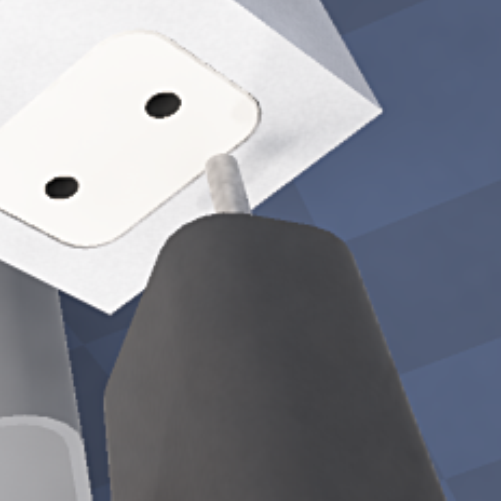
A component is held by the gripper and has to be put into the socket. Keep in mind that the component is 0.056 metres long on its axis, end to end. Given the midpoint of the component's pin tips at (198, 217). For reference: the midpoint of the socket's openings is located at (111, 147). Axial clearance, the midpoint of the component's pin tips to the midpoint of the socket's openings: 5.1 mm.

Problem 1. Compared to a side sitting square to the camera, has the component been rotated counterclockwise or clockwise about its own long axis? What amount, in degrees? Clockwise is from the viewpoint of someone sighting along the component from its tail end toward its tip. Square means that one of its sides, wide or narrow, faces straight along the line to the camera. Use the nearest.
26° clockwise

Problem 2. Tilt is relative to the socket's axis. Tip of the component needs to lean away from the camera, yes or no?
No

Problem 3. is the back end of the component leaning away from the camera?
no

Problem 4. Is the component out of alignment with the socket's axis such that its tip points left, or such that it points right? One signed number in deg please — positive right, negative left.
5

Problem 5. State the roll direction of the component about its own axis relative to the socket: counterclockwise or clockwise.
Counterclockwise

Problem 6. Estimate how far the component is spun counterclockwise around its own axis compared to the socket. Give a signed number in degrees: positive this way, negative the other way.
29

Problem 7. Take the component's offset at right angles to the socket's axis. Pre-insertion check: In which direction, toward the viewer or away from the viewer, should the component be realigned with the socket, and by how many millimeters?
Toward the viewer, 12 mm

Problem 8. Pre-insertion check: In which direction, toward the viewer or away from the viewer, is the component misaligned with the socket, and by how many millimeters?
Away from the viewer, 12 mm

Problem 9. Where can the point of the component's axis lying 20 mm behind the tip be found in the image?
(226, 346)

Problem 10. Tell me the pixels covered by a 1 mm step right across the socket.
7.6

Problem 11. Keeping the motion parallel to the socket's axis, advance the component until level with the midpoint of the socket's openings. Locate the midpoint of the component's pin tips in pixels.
(189, 187)

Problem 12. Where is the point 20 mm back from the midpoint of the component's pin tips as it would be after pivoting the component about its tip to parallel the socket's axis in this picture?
(243, 357)
